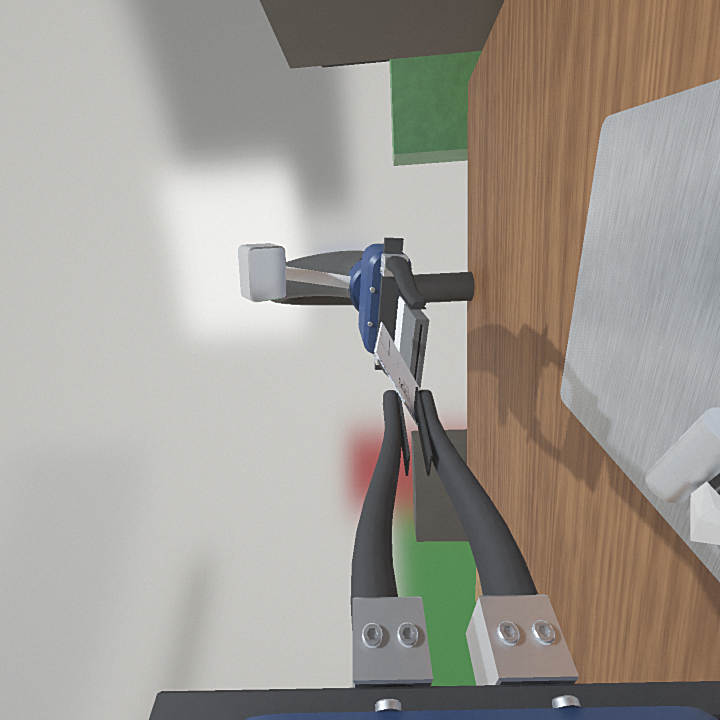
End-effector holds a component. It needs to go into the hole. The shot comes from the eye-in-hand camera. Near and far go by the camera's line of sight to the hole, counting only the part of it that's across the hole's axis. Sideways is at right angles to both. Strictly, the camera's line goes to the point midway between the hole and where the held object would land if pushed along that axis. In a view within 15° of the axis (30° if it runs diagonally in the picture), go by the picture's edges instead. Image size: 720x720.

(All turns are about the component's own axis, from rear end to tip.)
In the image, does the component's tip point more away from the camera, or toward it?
Away
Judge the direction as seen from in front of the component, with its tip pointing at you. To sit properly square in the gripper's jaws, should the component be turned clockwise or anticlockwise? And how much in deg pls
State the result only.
Anticlockwise, 30°
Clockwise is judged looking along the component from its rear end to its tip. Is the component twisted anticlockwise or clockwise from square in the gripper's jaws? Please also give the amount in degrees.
Anticlockwise, 30°
